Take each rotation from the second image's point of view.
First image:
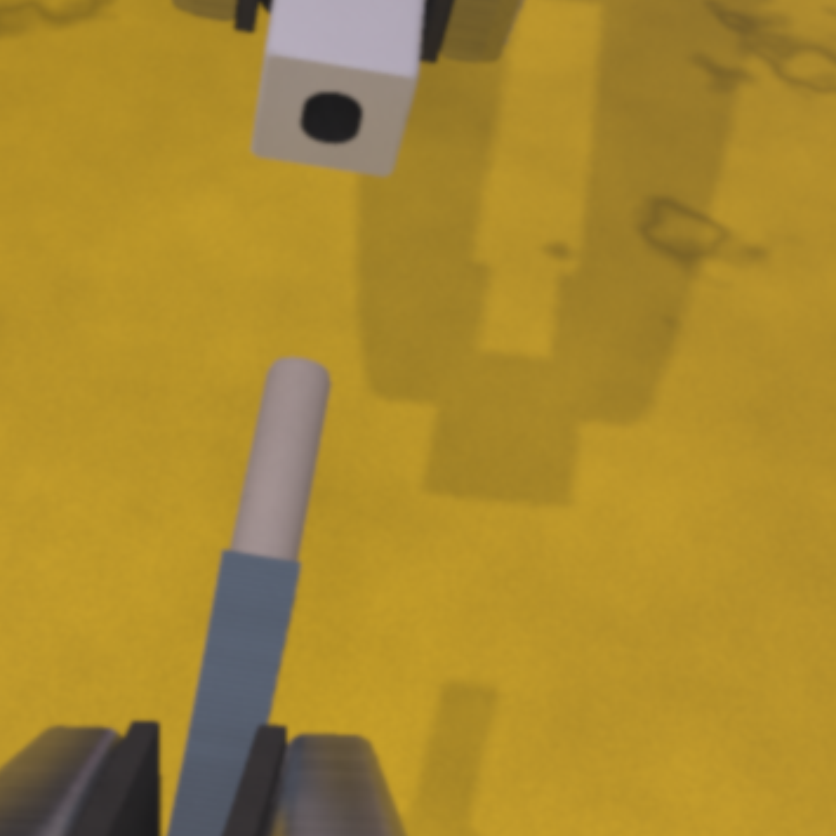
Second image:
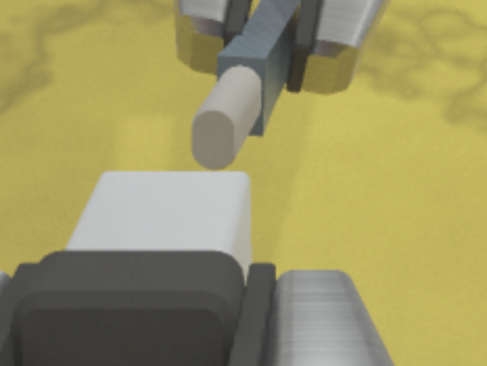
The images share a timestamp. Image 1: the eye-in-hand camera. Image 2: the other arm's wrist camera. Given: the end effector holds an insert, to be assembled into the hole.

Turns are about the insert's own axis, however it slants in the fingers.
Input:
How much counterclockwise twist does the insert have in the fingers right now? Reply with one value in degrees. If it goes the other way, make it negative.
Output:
8
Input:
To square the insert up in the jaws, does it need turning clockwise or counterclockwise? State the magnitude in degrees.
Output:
Clockwise, 8°
